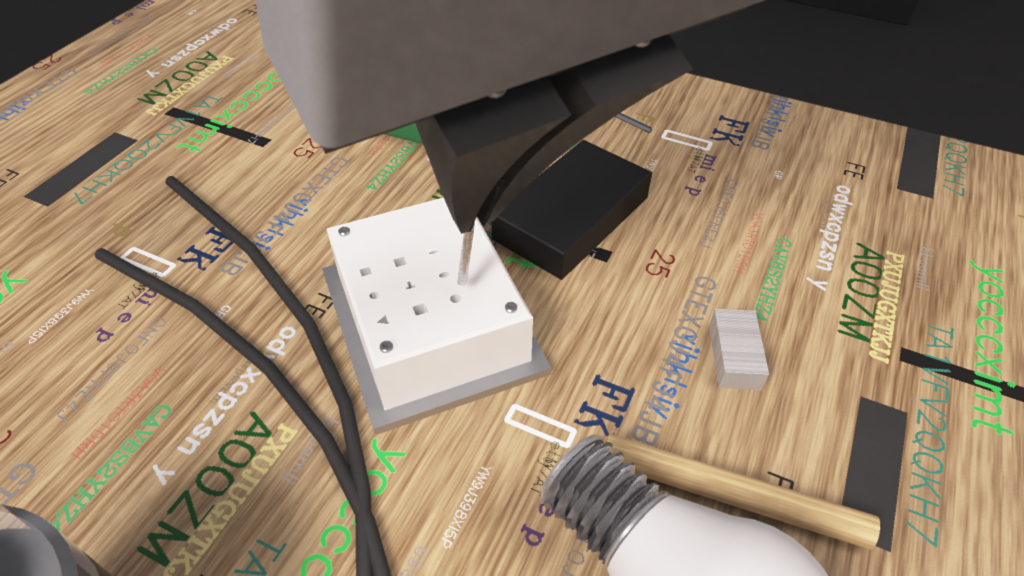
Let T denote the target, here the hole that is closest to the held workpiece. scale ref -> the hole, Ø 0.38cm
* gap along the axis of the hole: 5.8 mm
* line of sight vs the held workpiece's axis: 51 degrees
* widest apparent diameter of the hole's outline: 12 px
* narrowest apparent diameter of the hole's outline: 9 px
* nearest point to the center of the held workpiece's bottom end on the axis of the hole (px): (454, 287)
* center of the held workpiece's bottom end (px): (461, 283)
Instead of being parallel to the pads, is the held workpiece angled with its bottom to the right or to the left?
left
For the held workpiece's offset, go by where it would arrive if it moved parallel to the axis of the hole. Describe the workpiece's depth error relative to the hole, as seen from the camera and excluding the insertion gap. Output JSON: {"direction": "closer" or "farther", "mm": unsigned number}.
{"direction": "farther", "mm": 1.3}
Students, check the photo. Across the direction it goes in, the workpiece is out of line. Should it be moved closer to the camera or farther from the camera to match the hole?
Closer
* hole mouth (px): (455, 298)
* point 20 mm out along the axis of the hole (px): (452, 256)
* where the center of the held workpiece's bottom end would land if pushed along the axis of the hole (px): (462, 295)
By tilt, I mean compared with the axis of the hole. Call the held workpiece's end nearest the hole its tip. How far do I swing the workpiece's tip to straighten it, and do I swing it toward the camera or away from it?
9°, away from the camera
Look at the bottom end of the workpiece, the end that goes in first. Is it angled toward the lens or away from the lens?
toward
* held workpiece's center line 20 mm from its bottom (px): (468, 233)
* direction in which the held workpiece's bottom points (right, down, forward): [-0.15, 0.77, 0.62]
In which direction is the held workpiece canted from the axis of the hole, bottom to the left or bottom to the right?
left
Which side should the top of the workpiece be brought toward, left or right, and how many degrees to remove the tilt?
Left, 9°
